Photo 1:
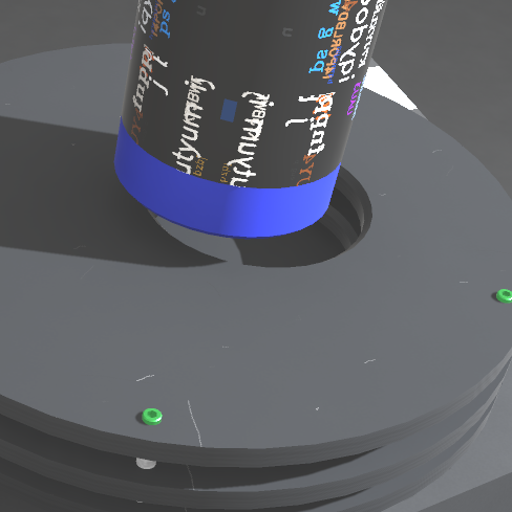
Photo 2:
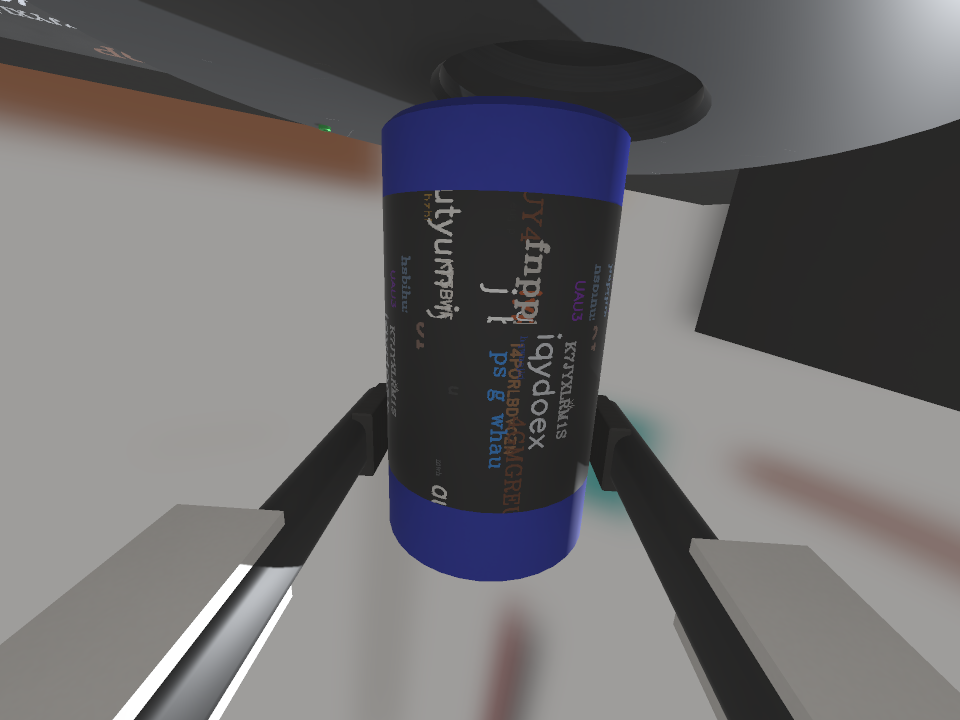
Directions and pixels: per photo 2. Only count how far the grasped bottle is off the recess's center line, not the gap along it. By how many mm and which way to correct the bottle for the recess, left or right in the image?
14.1 mm right

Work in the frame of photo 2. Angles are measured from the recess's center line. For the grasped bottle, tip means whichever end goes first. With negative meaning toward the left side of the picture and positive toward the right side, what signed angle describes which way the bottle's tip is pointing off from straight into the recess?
-5°

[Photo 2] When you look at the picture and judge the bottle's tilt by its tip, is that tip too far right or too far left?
The tip is too far left.

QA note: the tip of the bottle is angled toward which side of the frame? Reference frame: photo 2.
Left

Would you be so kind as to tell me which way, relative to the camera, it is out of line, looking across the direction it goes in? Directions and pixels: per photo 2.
Toward the camera

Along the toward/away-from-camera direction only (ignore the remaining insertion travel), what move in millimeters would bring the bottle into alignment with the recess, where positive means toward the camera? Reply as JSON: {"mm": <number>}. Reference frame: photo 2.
{"mm": -2.6}

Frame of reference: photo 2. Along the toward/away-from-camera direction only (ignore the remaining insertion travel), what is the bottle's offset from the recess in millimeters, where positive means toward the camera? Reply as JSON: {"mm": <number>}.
{"mm": 2.6}
